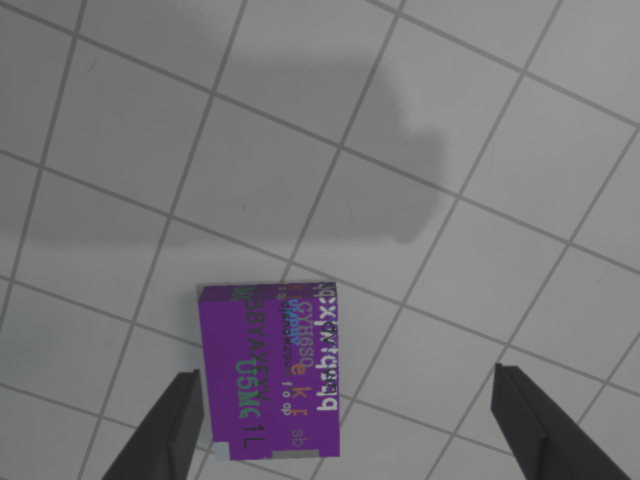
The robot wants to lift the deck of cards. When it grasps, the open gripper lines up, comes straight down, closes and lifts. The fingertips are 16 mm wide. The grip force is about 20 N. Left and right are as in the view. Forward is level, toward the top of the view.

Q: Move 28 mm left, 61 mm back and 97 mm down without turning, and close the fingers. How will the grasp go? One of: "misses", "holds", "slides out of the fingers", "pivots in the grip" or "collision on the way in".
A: holds
